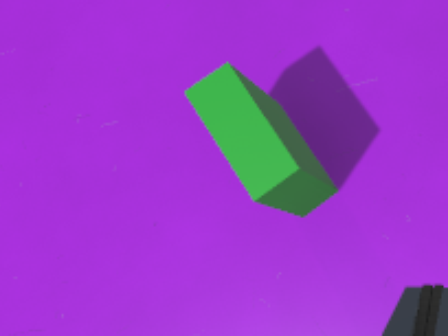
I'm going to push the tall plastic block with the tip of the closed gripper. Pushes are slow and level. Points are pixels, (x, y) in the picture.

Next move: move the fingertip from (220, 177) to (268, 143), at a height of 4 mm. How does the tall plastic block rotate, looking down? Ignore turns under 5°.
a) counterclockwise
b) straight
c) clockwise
c
